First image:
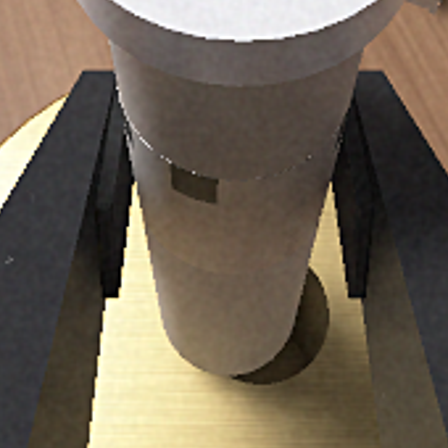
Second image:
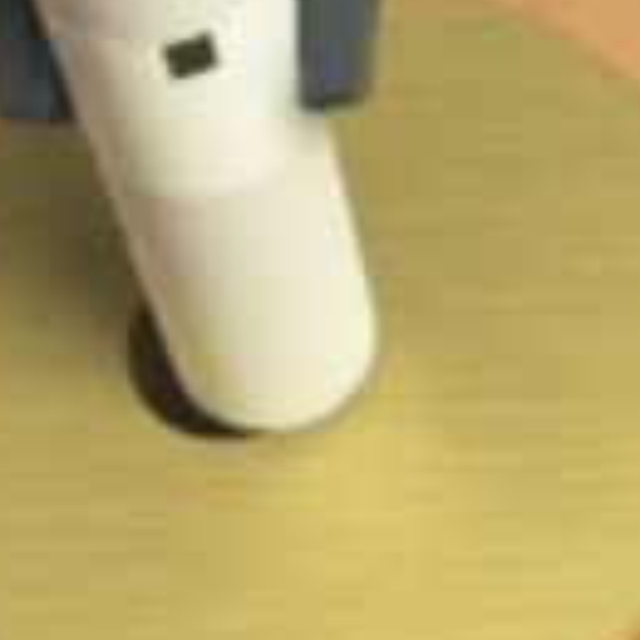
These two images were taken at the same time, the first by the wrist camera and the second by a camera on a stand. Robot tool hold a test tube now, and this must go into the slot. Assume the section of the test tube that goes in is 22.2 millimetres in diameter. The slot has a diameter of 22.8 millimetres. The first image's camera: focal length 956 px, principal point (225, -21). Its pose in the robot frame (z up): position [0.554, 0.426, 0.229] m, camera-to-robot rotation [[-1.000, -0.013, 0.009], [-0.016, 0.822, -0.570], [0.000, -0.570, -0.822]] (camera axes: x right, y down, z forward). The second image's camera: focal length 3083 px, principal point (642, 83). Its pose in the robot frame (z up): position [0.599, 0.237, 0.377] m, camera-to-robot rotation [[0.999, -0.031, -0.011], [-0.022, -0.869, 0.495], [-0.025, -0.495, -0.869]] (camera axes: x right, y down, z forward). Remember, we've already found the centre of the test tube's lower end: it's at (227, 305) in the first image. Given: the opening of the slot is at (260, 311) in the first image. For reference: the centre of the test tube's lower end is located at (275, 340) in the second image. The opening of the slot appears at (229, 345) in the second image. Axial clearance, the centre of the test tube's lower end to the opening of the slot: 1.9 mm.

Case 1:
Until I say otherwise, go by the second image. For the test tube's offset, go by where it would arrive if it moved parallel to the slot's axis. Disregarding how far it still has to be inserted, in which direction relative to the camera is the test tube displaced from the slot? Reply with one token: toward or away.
toward
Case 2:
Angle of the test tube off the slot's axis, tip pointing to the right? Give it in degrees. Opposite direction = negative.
0
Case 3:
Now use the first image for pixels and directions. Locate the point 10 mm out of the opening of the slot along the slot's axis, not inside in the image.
(262, 293)
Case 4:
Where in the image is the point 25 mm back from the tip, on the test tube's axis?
(229, 256)
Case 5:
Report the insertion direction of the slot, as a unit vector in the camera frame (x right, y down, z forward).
[0.00, 0.57, 0.82]
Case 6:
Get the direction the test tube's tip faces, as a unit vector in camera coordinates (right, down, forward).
[-0.01, 0.56, 0.83]
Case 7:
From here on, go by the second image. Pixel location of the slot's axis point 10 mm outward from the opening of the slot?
(215, 306)
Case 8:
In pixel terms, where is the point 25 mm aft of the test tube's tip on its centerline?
(242, 234)
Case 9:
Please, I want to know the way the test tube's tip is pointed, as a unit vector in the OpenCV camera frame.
[0.03, 0.51, 0.86]
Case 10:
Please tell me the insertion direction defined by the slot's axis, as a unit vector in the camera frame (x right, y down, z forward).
[0.02, 0.49, 0.87]
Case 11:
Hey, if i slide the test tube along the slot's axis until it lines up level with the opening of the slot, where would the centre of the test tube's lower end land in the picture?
(277, 347)
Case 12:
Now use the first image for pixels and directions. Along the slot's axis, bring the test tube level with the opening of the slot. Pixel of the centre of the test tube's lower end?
(227, 308)
